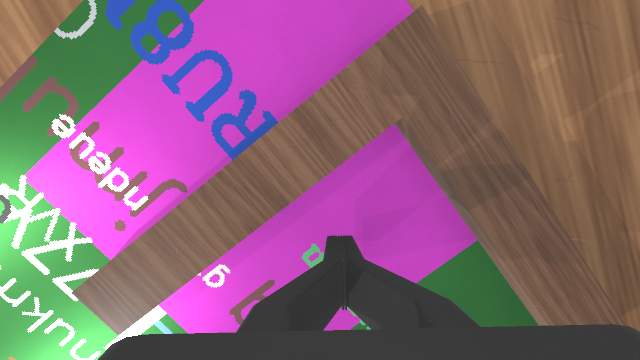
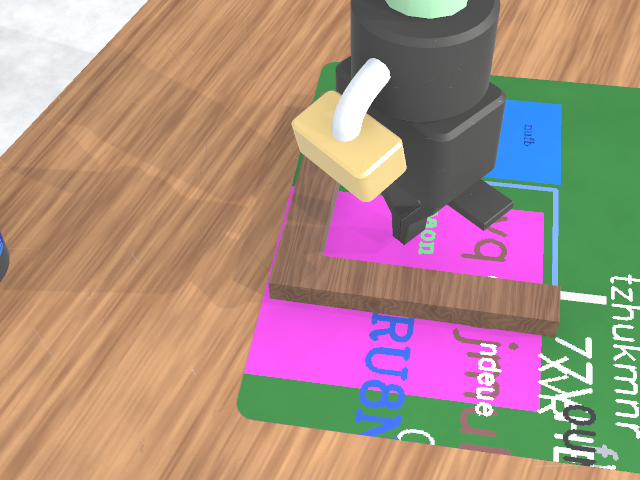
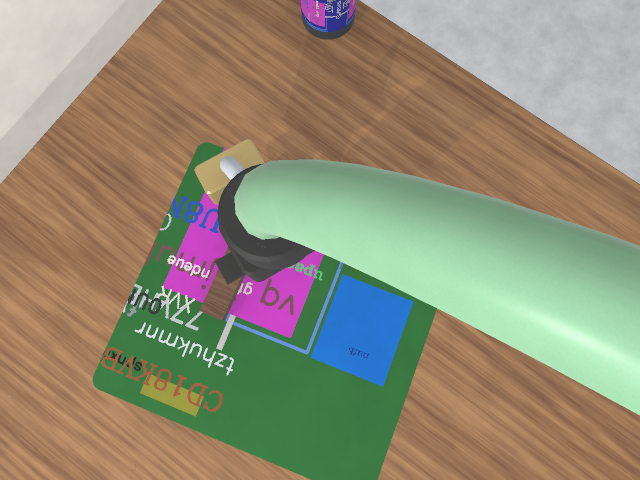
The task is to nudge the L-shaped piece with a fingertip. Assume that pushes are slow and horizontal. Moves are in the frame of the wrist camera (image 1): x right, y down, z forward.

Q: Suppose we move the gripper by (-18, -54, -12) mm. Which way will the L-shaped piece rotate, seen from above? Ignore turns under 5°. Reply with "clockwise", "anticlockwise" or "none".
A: clockwise

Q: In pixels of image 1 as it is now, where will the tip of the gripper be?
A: (293, 118)
